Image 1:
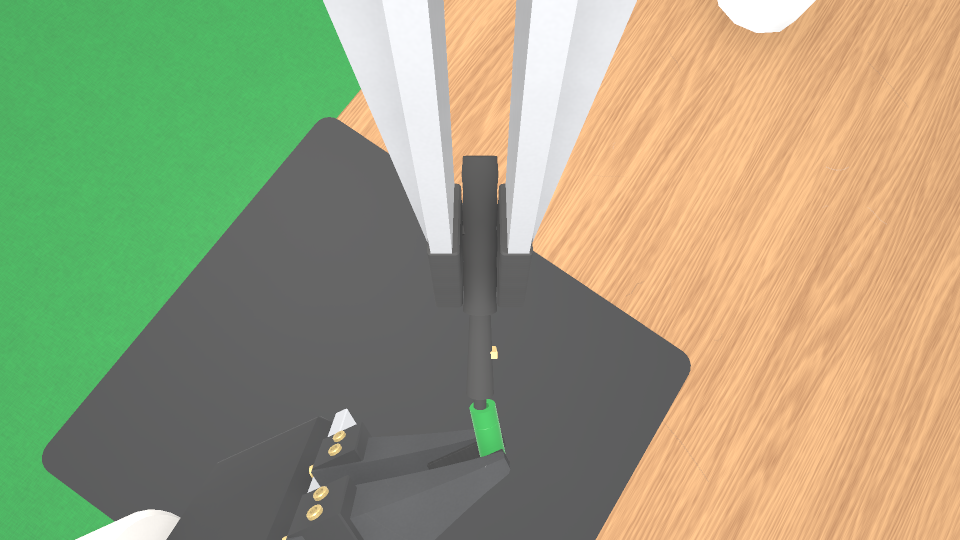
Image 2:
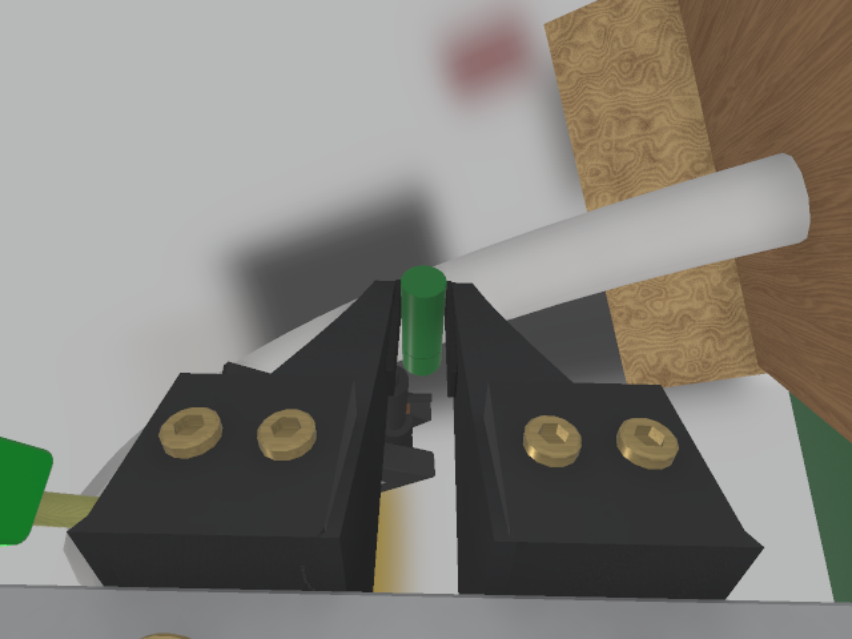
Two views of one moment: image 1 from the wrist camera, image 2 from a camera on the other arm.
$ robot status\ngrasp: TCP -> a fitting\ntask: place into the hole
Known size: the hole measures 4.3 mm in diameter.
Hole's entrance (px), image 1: [482, 405]
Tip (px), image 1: [480, 406]
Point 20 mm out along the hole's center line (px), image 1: [470, 349]
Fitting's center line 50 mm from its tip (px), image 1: [480, 247]
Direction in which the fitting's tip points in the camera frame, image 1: [0.00, 0.96, 0.27]
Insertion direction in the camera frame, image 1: [0.19, 0.94, 0.28]
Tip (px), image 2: [389, 372]
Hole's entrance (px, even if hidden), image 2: [421, 360]
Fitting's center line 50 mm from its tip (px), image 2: [396, 439]
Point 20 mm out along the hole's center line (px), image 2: [420, 408]
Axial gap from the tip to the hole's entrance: 4.0 mm
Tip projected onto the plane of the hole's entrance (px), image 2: [389, 361]
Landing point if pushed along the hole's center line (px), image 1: [482, 418]
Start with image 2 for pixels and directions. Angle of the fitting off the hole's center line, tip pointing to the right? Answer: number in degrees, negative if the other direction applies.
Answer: -1
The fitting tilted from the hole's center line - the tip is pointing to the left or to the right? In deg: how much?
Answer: Left, 1 deg
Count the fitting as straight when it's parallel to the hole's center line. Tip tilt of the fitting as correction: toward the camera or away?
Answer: As correction, the tip should be tilted 11° away from the camera.
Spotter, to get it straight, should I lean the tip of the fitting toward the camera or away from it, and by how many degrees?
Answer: Away from the camera, 11°
